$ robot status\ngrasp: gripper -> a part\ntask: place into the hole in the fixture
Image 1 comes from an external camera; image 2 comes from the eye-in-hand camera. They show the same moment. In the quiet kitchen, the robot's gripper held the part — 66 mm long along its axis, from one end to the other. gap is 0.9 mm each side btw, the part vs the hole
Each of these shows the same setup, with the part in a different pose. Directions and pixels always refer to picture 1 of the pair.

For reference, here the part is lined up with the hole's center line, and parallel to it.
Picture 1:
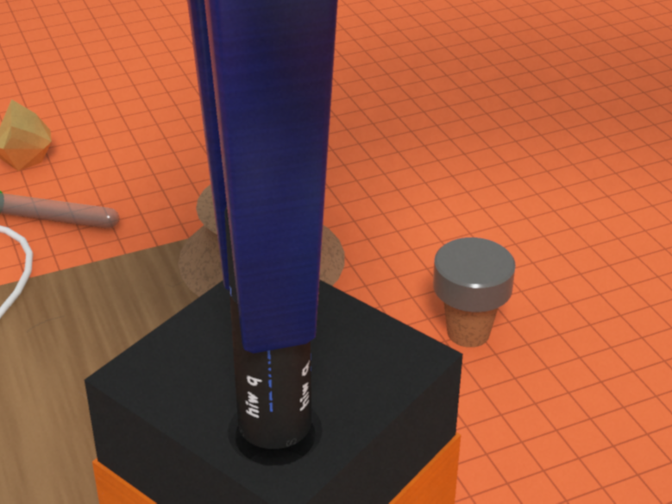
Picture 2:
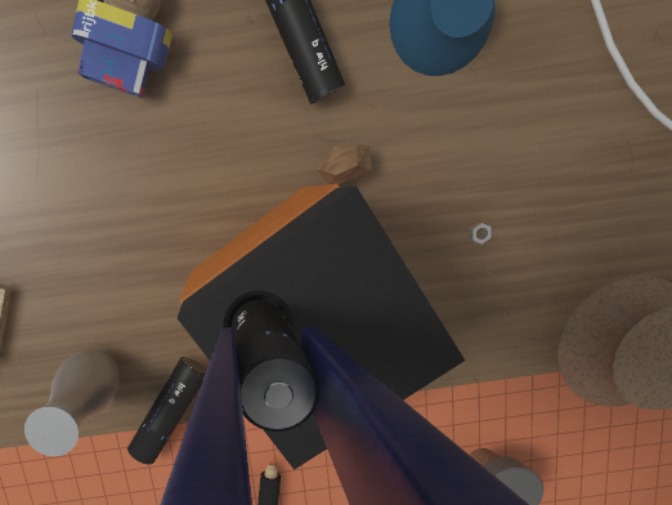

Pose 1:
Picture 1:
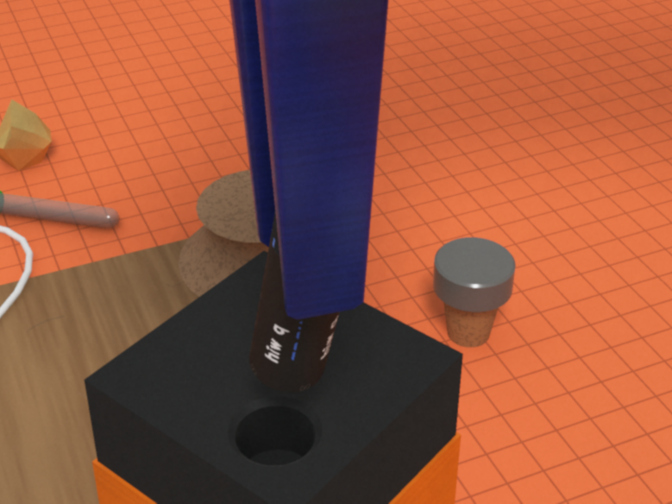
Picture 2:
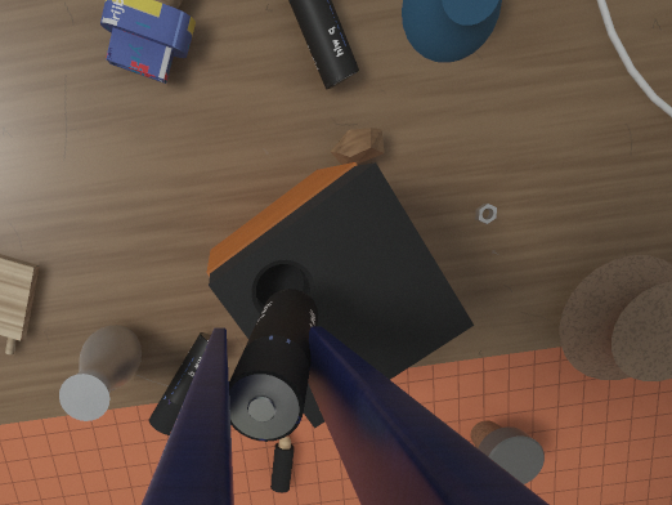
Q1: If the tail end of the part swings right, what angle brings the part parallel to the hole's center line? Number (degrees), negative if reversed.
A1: -8.3
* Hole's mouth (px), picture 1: (275, 430)
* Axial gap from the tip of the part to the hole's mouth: 0.0226 m

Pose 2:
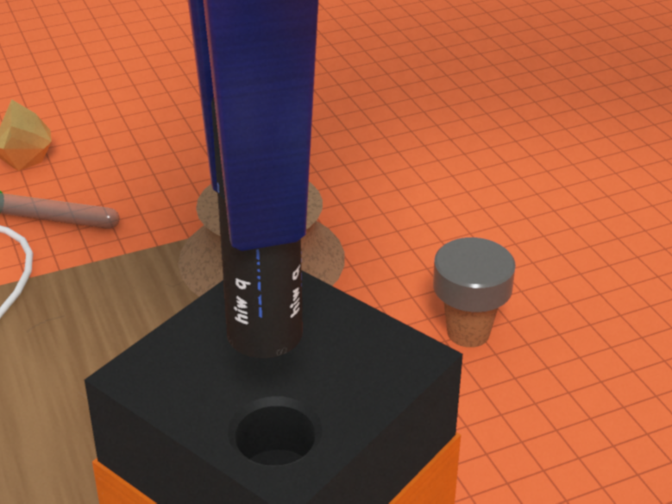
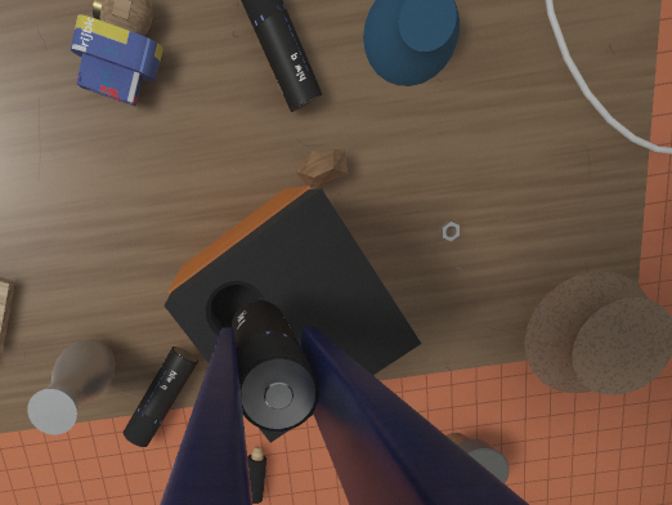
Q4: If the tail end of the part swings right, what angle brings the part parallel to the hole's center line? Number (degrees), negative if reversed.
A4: 0.0
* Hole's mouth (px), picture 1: (275, 430)
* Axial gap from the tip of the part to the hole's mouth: 0.0266 m

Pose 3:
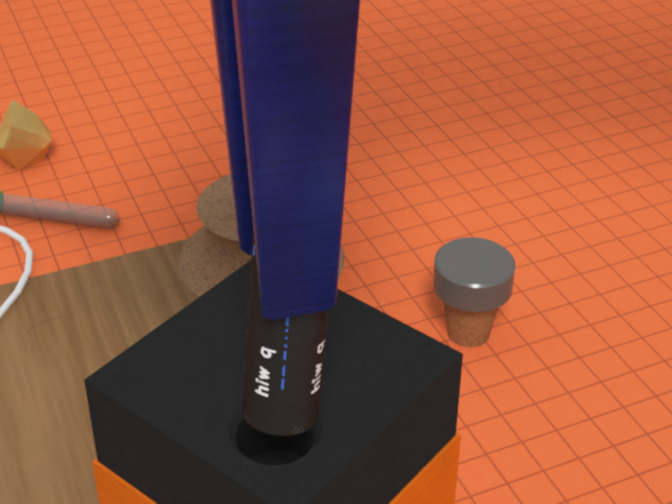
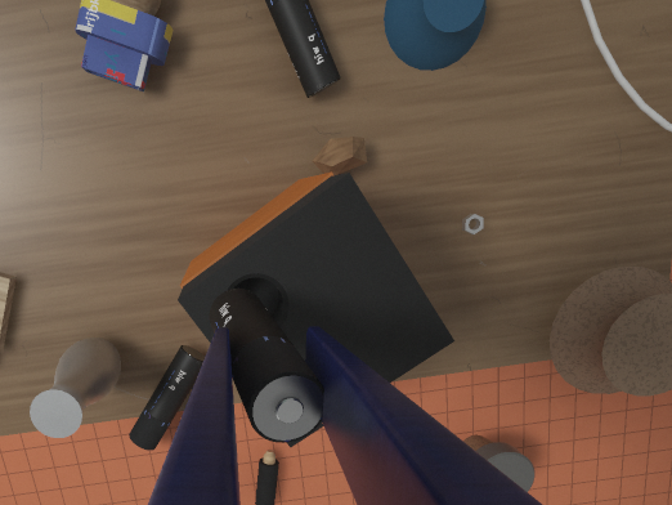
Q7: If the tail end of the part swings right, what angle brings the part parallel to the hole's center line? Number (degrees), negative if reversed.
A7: -5.2
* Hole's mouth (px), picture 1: (275, 430)
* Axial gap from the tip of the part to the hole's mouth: 0.0129 m

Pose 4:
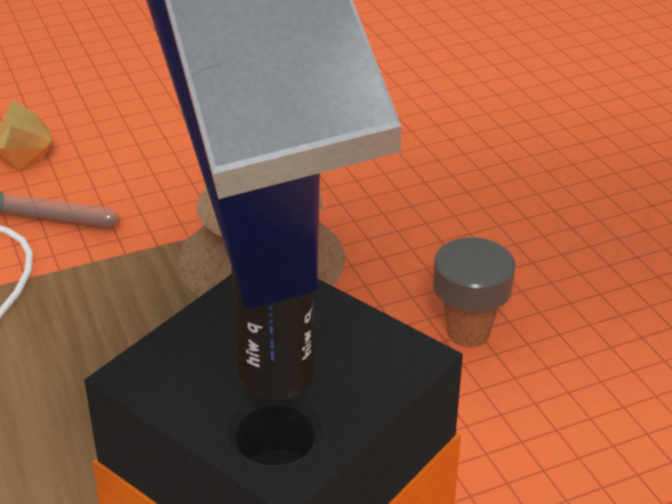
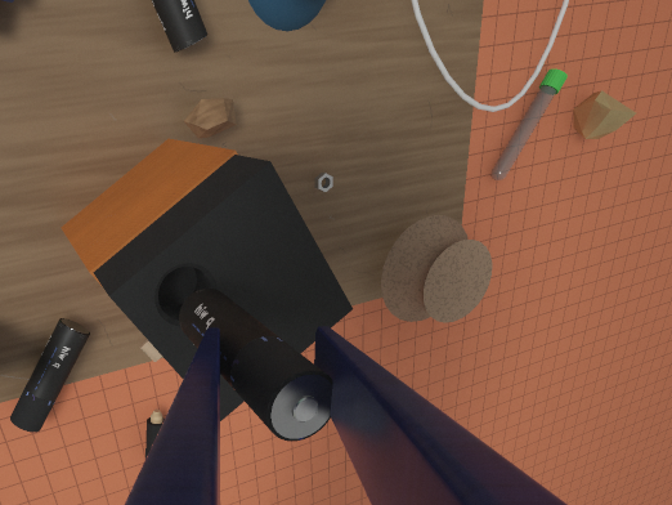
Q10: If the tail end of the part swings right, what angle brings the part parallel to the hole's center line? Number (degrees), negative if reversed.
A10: 0.0
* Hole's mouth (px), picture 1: (275, 430)
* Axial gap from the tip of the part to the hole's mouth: 0.0190 m
